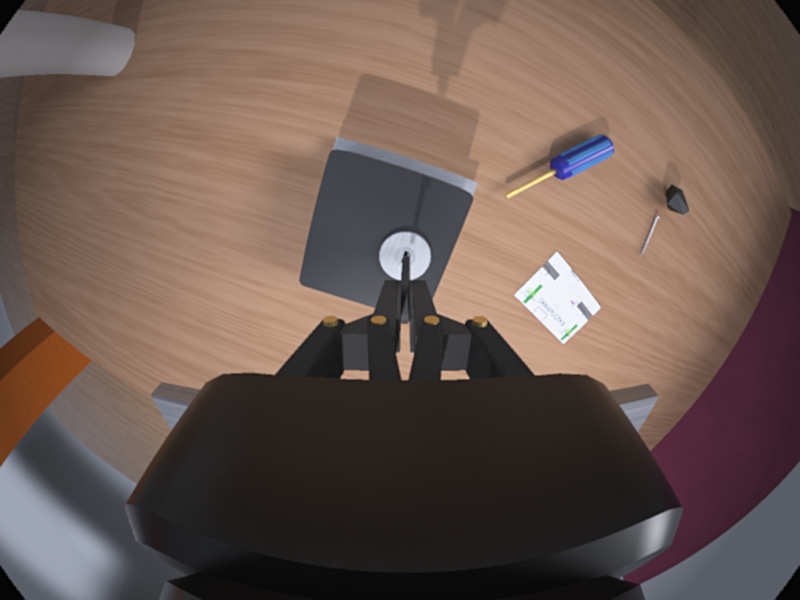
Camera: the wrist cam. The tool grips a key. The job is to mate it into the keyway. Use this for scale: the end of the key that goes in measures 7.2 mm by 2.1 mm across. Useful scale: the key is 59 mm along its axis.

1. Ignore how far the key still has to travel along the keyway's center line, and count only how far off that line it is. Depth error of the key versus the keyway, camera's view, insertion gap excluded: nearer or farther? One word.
nearer
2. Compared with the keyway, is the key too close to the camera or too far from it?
Too close
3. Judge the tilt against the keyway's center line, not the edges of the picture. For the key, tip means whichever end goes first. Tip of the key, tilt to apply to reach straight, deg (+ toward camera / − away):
-2°
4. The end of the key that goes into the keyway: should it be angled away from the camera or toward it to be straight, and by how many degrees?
Away from the camera, 2°
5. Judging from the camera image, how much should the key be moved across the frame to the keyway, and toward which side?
2.6 mm toward the left
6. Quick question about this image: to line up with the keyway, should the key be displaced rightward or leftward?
It should be displaced leftward.
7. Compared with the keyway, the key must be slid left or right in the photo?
Left
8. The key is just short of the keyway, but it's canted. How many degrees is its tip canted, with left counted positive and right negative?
-2°
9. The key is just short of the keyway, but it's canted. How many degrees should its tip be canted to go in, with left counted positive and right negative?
+2°
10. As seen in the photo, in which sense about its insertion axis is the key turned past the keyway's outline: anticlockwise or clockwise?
anticlockwise
